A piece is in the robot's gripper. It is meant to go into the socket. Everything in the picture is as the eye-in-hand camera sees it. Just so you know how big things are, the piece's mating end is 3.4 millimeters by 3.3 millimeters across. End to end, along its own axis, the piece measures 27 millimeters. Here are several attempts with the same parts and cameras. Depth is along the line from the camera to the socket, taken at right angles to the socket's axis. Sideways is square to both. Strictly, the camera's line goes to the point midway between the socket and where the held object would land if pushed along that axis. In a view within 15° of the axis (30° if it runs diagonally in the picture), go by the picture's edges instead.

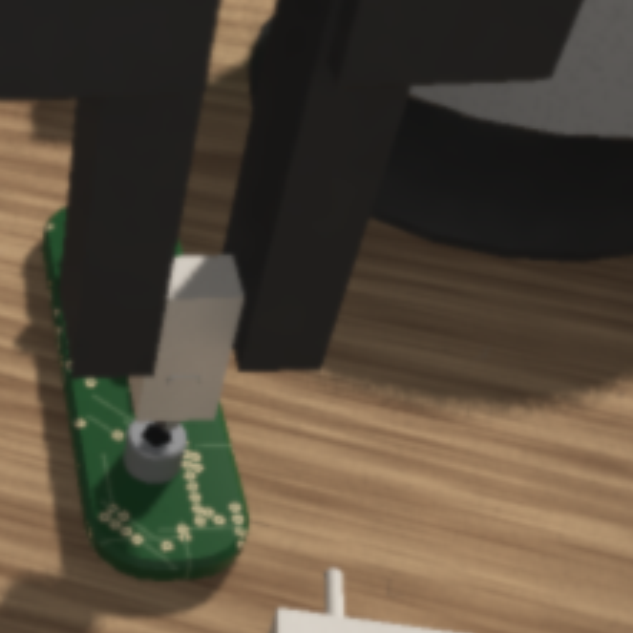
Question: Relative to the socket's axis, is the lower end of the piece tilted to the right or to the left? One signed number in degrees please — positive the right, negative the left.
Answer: 0
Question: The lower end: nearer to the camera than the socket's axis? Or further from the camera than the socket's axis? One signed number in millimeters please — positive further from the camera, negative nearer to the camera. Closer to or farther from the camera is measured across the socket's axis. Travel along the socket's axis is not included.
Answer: 1.5
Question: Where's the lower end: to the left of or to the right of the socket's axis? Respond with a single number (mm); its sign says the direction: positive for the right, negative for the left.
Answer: 0.9
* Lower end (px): (166,421)
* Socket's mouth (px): (157,434)
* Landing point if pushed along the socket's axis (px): (165,427)
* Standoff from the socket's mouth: 1.3 mm

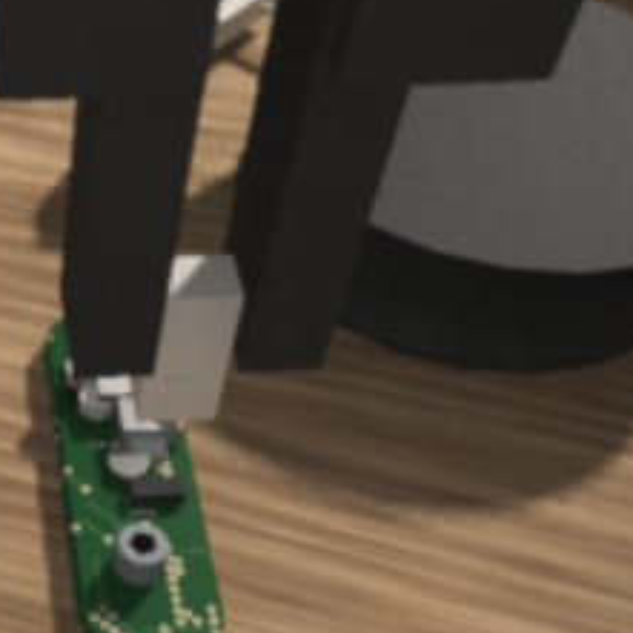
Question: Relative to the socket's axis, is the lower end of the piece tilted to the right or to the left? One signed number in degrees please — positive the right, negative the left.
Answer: 0
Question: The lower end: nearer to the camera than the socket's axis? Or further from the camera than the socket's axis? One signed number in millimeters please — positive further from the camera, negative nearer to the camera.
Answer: 0.0
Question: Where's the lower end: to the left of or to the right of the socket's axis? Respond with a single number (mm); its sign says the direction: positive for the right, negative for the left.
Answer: 0.0
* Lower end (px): (166,421)
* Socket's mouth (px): (143,543)
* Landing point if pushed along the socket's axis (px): (143,543)
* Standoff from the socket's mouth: 29.2 mm

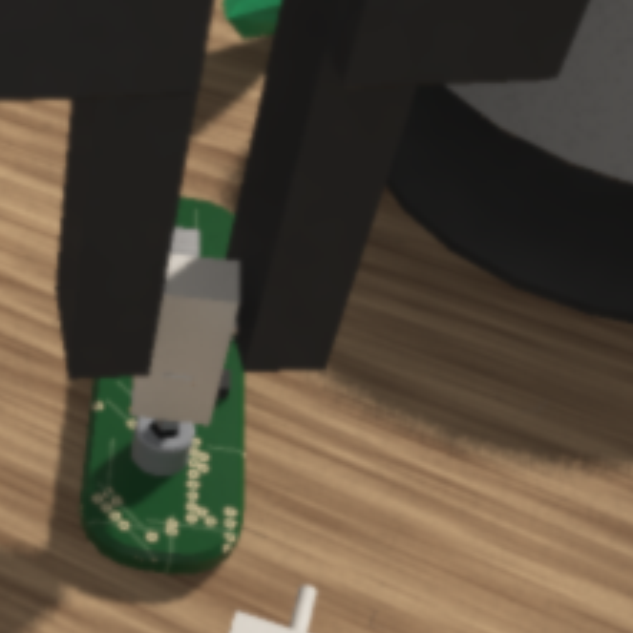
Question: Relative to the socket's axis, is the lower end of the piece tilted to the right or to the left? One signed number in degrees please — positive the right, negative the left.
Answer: 0
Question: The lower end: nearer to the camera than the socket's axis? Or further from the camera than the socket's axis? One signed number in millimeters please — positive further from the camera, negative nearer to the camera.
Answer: 0.2
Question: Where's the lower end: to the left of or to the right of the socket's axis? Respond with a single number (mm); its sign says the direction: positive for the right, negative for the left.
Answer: 0.0
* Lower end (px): (166,421)
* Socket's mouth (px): (165,427)
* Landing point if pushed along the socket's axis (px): (165,426)
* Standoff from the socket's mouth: 1.0 mm

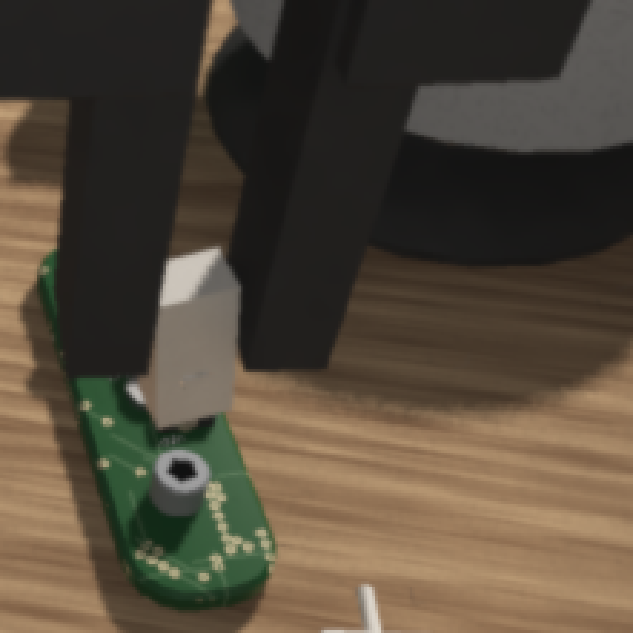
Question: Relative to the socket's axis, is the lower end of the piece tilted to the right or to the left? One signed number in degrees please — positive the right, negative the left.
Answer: 7
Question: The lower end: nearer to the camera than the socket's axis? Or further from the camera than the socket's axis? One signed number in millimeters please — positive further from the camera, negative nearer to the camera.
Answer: -0.4
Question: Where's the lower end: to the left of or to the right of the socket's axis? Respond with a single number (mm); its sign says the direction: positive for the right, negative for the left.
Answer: -1.0
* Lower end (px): (184,421)
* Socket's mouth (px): (182,470)
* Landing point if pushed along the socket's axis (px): (174,471)
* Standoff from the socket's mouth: 11.0 mm

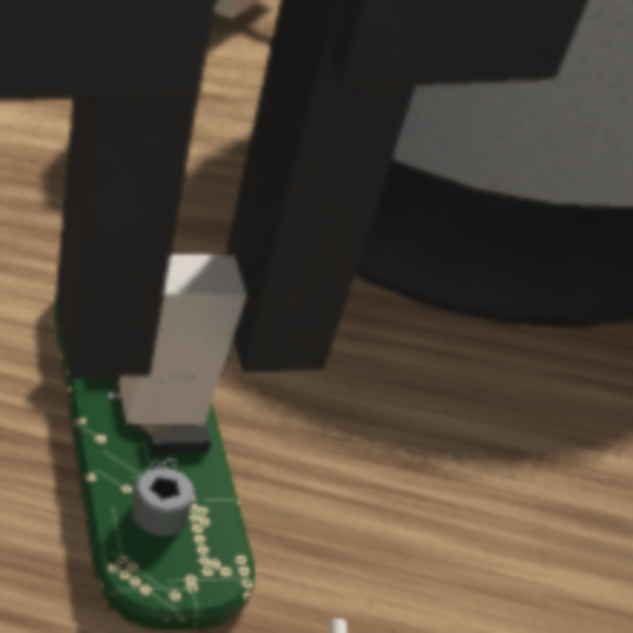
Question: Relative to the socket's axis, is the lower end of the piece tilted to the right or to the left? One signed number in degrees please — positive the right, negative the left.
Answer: -5
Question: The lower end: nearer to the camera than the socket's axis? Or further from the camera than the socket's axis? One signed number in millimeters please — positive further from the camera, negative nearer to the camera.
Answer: 1.2
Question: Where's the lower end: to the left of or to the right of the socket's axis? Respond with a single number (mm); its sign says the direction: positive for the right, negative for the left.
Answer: -2.8
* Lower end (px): (154,427)
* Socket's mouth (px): (165,488)
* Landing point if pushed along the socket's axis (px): (146,478)
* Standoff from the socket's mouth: 10.5 mm

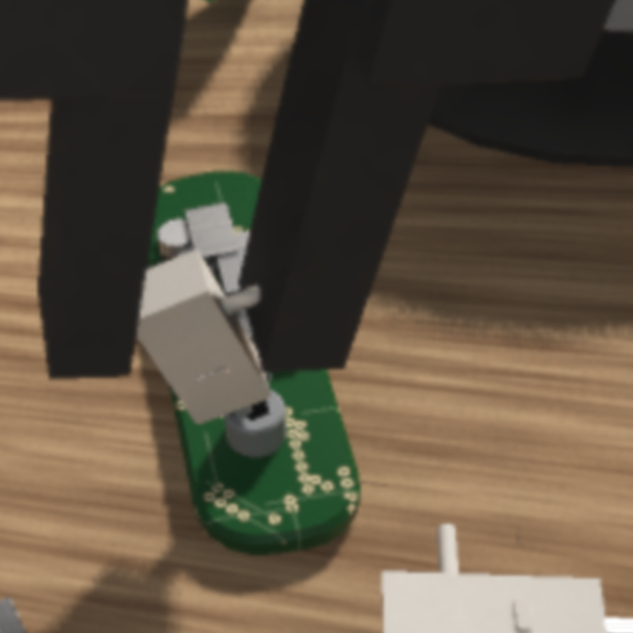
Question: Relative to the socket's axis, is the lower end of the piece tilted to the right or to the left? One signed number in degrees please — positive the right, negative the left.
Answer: 16
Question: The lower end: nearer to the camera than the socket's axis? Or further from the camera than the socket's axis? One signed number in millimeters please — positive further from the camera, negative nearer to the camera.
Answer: -0.7
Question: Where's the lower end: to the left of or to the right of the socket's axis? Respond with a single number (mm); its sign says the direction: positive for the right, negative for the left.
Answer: -1.7
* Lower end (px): (240,409)
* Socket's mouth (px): (253,408)
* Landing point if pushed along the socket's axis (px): (240,413)
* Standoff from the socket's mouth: 0.9 mm

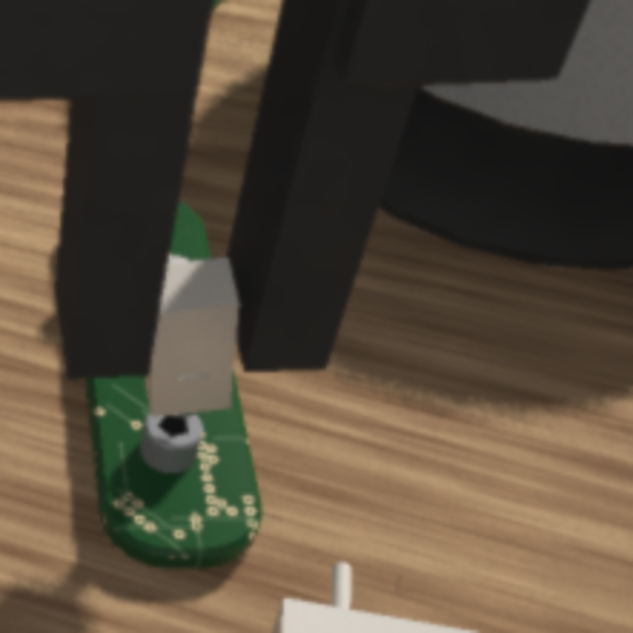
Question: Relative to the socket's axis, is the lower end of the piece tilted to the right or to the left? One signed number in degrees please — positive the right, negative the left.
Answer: 5
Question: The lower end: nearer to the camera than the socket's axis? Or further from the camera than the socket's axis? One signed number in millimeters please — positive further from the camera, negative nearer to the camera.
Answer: 0.7
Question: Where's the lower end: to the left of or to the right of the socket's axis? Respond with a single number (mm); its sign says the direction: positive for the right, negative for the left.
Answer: 1.1
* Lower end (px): (185,408)
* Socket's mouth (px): (173,425)
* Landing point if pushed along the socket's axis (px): (182,422)
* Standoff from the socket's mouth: 3.1 mm

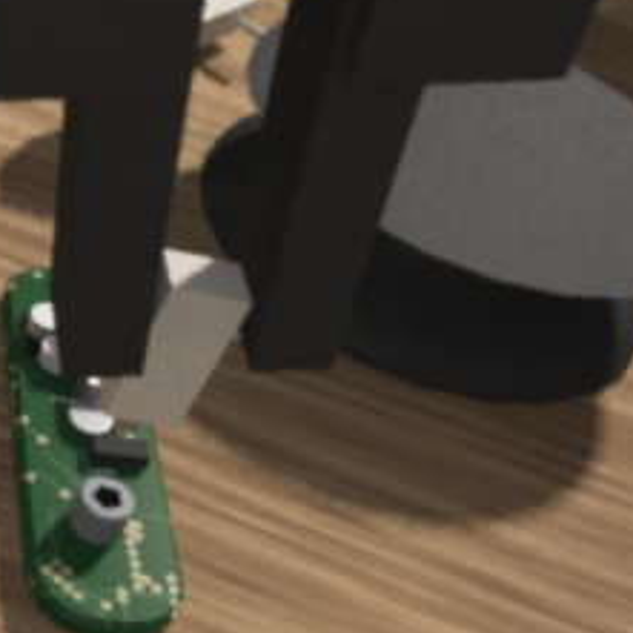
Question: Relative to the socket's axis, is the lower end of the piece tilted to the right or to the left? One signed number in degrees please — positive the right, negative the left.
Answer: -4
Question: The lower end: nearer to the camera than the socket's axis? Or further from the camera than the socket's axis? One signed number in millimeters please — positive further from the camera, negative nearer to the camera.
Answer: 3.1
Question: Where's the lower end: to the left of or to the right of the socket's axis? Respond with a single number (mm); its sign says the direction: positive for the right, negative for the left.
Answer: -1.9
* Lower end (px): (124,425)
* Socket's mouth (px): (107,497)
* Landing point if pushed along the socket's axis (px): (101,476)
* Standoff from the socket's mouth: 10.8 mm
